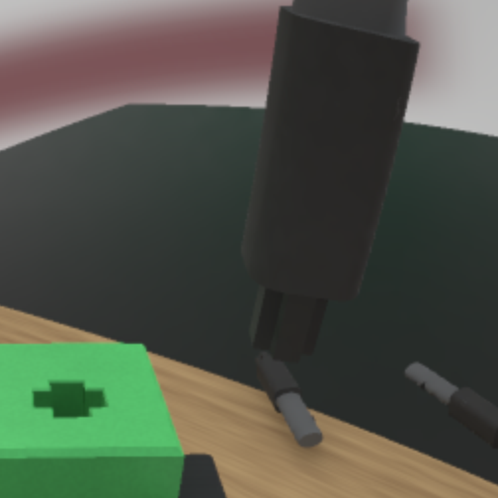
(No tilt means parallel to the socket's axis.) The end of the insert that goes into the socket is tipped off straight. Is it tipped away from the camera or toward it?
away
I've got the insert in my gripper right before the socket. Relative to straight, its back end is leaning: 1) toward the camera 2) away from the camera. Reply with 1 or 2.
1
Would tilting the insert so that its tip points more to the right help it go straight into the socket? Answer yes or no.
yes
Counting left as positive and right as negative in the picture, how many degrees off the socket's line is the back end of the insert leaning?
-2.4°
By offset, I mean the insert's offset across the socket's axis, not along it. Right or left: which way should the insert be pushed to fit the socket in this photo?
It should be pushed to the left.
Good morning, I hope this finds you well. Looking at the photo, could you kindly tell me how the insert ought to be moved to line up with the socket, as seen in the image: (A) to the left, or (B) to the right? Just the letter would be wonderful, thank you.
A
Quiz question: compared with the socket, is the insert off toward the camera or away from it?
Away from it
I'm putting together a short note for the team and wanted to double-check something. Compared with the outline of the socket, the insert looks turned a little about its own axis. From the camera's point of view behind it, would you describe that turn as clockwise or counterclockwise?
Clockwise
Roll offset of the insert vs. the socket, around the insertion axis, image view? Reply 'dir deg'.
cw 8.1
